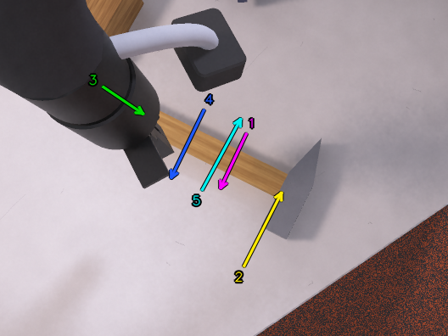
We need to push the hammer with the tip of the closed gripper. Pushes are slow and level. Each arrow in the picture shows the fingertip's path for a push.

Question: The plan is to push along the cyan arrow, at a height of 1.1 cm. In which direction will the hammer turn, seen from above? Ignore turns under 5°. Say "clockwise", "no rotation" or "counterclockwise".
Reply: clockwise
